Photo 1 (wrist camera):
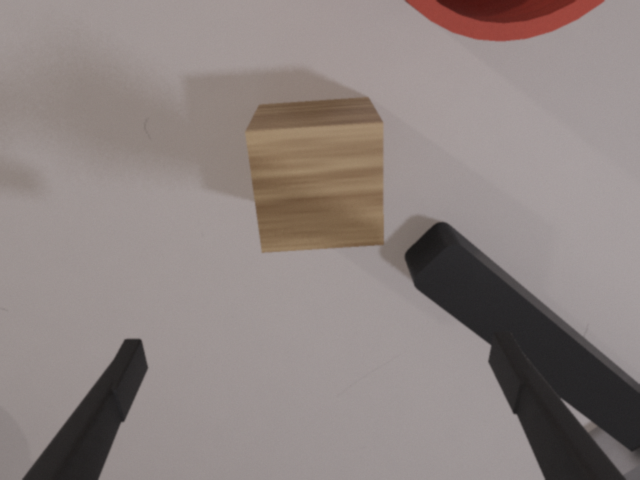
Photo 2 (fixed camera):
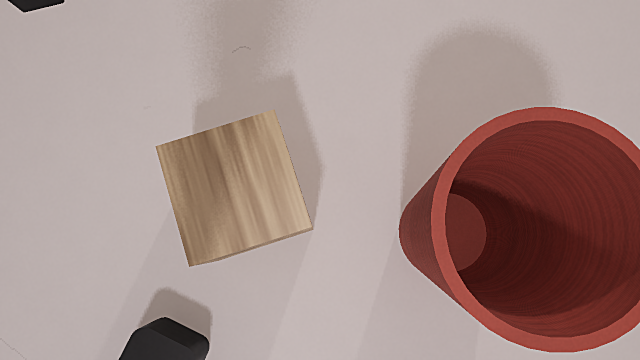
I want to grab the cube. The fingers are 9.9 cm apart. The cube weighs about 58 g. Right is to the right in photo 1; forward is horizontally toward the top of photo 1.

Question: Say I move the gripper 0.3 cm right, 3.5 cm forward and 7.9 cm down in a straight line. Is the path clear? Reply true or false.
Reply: true
